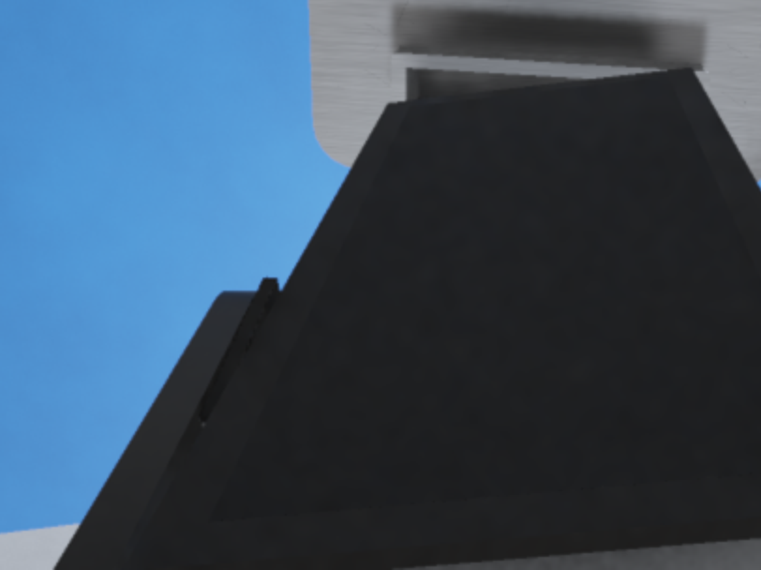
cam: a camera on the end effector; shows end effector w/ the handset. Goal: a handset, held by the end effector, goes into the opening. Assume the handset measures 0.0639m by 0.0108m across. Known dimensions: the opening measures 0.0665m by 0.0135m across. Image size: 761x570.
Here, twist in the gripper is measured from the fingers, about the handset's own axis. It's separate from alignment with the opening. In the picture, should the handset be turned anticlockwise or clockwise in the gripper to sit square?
clockwise
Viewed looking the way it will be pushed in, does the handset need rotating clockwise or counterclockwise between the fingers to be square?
clockwise
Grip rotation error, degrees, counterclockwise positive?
+8°
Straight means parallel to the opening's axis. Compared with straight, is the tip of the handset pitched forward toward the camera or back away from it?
The tip is pitched forward toward the camera.
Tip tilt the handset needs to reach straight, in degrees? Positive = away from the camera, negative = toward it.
+2°
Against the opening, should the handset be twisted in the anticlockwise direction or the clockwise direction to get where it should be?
clockwise
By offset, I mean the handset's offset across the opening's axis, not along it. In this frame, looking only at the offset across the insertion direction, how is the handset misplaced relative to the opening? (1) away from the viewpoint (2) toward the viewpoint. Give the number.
2
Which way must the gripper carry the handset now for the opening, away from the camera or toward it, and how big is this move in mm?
Away from the camera, 4.2 mm.
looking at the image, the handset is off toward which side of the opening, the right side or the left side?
the left side
